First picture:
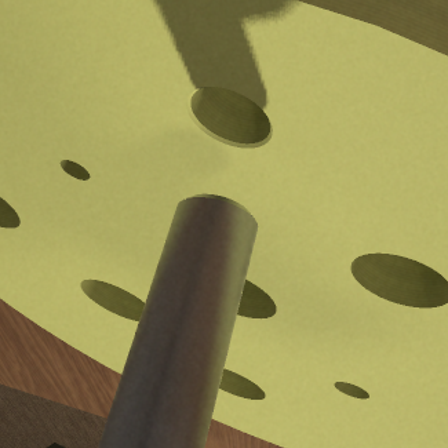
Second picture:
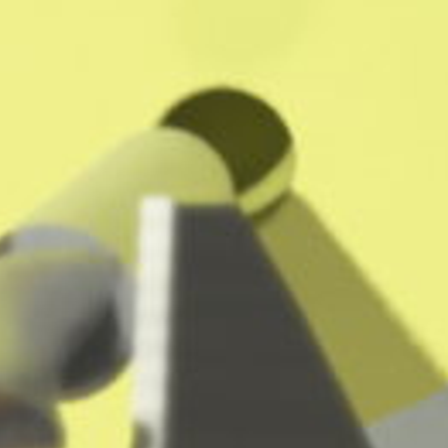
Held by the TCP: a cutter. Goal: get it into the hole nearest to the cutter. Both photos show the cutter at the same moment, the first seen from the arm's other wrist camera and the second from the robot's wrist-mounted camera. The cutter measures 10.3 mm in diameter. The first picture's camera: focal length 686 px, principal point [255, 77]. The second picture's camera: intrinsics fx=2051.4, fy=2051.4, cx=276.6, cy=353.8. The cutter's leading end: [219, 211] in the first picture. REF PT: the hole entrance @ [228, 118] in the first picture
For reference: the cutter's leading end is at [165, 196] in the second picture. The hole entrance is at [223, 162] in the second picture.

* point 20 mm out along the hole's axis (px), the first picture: [166, 246]
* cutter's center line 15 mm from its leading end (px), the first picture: [184, 331]
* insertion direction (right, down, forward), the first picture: [0.34, -0.71, 0.61]
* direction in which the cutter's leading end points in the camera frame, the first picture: [0.22, -0.77, 0.59]
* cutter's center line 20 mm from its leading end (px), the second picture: [108, 256]
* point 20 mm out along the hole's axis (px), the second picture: [217, 213]
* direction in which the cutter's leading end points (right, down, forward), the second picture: [0.13, -0.26, 0.96]
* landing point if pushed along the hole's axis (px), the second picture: [173, 165]
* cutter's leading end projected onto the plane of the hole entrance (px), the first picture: [254, 132]
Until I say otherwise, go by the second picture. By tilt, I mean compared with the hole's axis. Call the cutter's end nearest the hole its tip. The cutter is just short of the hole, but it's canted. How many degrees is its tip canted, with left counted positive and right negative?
-7.7°
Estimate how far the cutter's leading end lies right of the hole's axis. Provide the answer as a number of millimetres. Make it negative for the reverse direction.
-4
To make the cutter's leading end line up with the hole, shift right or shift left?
right
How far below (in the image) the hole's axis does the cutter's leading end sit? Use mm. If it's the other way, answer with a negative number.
0
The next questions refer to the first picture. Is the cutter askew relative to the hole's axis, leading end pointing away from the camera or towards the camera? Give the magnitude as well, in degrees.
1.3° towards
